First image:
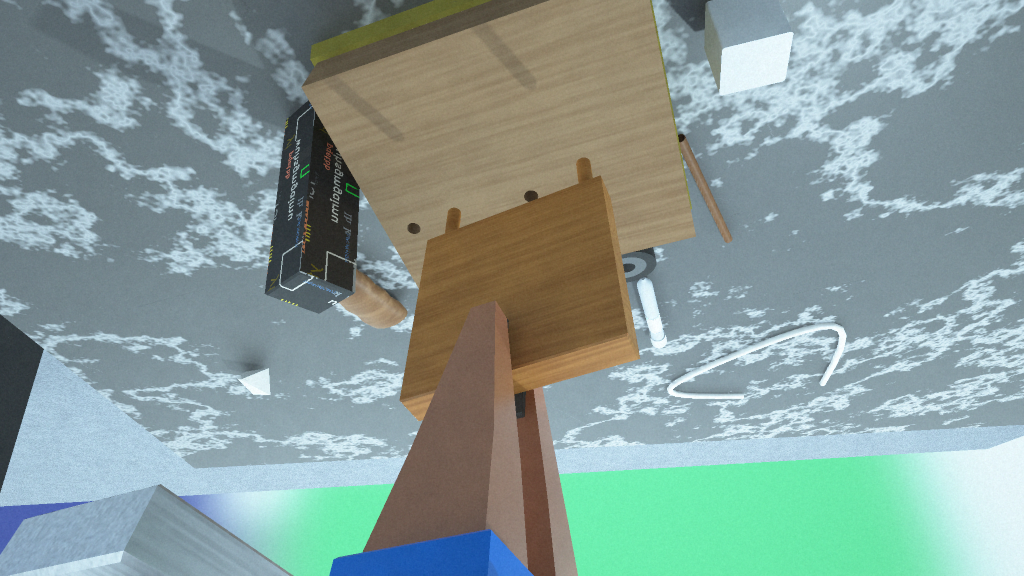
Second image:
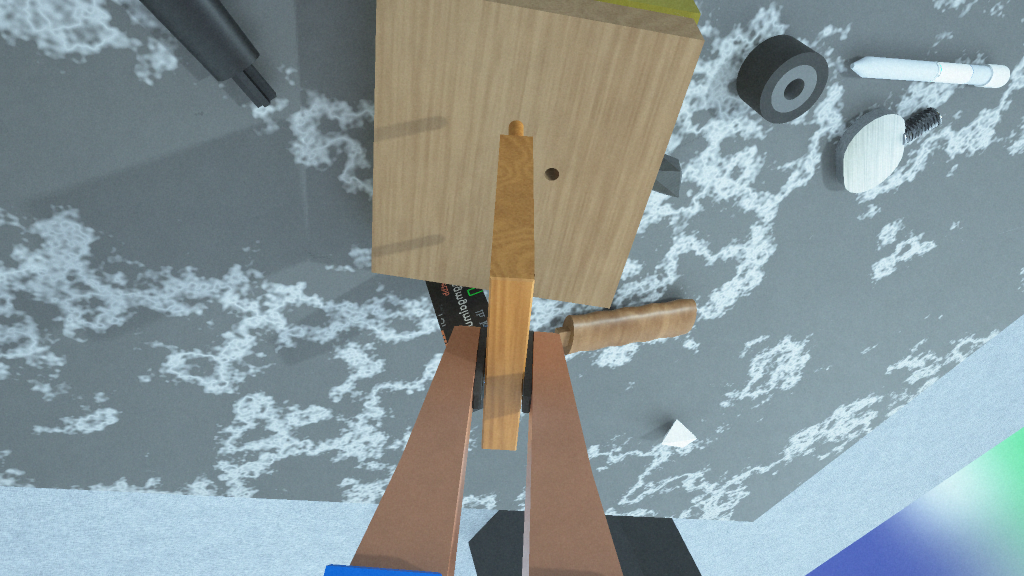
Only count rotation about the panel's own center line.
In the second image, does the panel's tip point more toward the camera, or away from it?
Away
